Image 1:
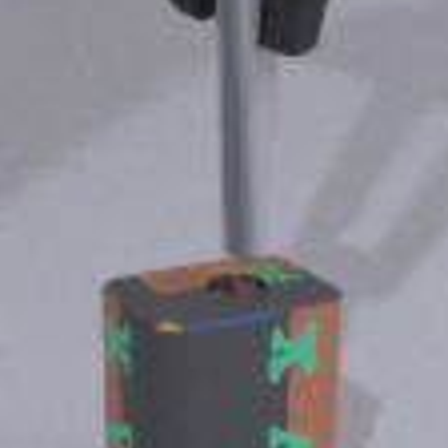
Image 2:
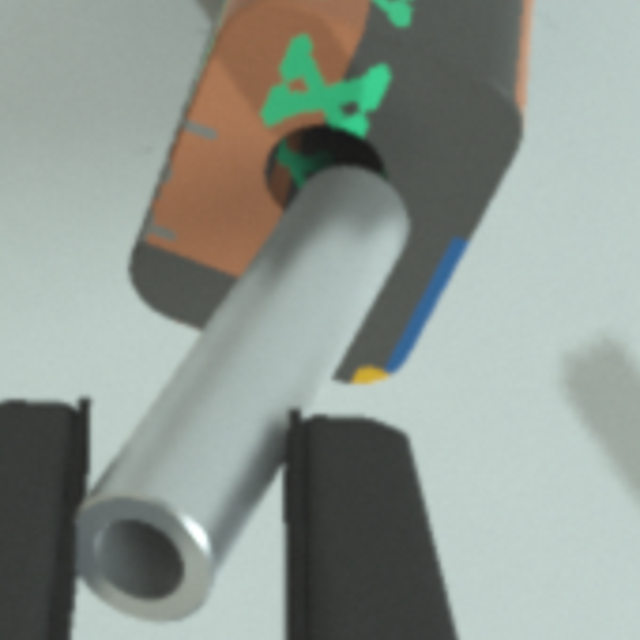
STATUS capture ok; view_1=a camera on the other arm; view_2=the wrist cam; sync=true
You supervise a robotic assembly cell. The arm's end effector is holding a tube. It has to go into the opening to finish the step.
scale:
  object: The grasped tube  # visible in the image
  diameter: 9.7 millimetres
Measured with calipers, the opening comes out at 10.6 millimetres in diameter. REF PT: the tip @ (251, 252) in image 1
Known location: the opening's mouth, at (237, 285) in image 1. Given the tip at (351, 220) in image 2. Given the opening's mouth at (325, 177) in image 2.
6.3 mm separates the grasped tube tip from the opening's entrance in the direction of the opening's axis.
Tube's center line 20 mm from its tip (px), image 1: (248, 128)
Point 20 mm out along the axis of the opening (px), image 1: (238, 167)
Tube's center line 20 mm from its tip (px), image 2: (279, 335)
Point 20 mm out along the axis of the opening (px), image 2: (293, 317)
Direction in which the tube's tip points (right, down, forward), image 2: [0.32, -0.44, 0.84]
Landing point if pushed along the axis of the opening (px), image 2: (359, 179)
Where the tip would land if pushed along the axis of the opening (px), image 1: (250, 289)

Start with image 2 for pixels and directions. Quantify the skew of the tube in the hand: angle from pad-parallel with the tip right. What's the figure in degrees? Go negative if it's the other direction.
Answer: 18

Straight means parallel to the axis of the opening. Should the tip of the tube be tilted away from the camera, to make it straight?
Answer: No

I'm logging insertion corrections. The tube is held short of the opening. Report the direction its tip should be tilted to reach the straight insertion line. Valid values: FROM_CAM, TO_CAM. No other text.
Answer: TO_CAM

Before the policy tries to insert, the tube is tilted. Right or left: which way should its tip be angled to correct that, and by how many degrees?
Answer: Left, 10 degrees

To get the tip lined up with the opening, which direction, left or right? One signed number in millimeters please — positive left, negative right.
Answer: 2.9

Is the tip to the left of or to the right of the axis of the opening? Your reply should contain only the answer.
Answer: Right
